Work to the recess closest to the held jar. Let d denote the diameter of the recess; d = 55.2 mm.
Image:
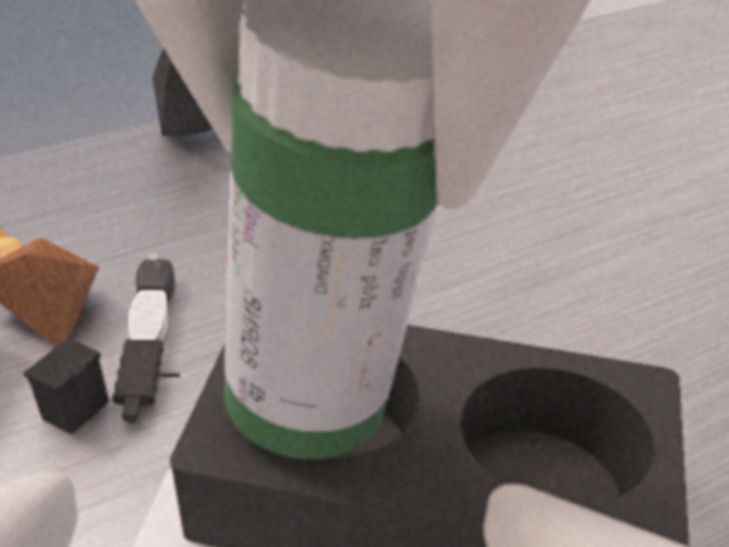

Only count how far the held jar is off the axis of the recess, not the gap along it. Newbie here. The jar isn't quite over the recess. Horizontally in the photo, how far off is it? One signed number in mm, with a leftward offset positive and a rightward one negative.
+6.8 mm
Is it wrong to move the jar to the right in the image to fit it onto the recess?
No
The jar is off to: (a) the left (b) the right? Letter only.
a
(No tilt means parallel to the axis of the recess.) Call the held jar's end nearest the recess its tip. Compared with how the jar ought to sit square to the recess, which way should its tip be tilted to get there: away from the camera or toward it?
Toward it
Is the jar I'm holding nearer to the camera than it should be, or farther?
It's nearer than it should be.
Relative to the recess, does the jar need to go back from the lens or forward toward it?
Back from the lens, 9.8 mm.
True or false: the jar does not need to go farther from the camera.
False
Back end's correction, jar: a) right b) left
b
